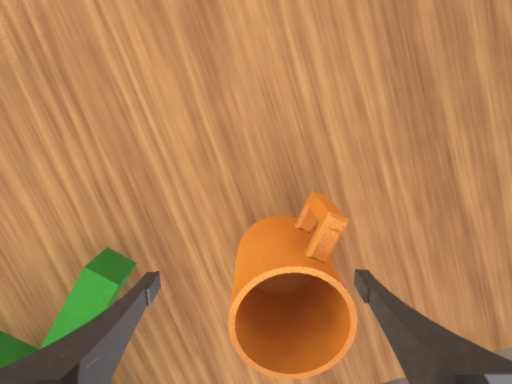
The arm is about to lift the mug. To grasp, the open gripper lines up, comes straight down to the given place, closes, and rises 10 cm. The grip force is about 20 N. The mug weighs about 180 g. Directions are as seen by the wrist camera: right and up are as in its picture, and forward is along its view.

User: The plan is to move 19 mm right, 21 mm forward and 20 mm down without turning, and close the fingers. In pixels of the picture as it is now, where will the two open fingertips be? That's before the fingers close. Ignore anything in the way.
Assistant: (205, 304) and (376, 302)

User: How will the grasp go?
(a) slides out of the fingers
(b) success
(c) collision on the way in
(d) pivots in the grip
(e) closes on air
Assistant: b

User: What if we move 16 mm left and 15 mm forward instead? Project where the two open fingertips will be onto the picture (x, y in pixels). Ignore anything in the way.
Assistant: (139, 271) and (315, 269)

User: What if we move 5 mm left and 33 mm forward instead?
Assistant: (169, 263) and (328, 261)
